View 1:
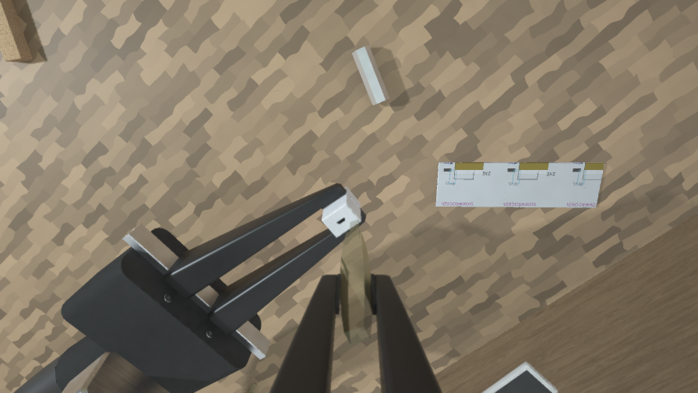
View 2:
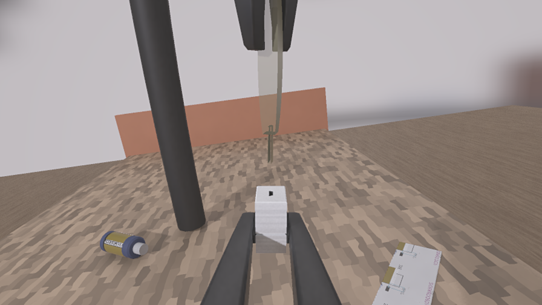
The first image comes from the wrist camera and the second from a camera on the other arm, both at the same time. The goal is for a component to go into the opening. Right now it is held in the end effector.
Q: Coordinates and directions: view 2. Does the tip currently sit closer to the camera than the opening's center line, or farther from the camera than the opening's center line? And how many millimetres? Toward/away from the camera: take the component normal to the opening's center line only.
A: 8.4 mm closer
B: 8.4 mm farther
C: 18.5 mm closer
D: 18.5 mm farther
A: B
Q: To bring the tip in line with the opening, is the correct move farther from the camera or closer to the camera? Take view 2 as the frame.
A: Closer
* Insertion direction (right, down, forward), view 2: [0.00, 0.96, 0.29]
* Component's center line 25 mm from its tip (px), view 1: (355, 250)
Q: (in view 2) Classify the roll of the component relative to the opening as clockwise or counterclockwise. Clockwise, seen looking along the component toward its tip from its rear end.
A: Clockwise
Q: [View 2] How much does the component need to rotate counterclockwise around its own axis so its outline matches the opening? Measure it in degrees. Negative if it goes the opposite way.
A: 14
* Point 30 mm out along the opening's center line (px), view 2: (270, 121)
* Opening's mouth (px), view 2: (270, 193)
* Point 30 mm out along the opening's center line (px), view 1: (339, 253)
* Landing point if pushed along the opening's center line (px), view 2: (270, 185)
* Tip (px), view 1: (354, 221)
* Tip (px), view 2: (270, 162)
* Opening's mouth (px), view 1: (341, 221)
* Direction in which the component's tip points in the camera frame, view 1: [0.01, -0.40, 0.92]
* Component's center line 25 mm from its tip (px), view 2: (270, 104)
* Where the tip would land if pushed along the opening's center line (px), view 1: (354, 211)
